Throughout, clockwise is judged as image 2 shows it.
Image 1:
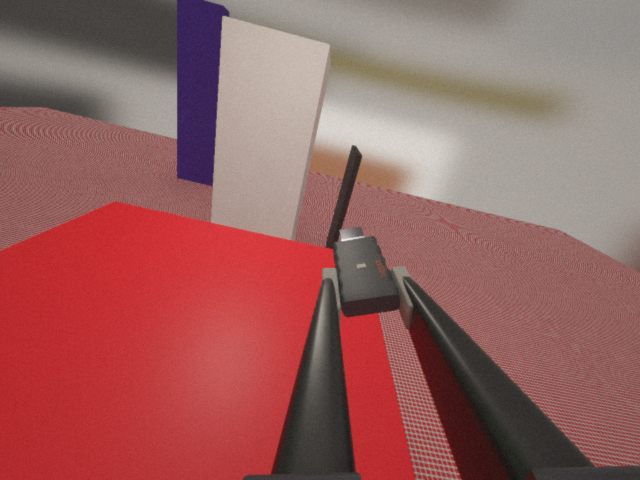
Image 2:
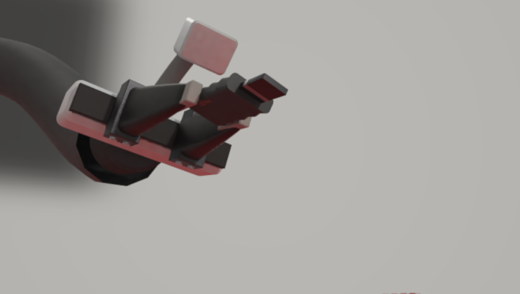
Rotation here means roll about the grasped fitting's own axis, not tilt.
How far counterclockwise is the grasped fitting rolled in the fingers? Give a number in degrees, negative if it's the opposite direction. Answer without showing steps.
-9
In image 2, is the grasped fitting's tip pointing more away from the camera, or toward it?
Toward
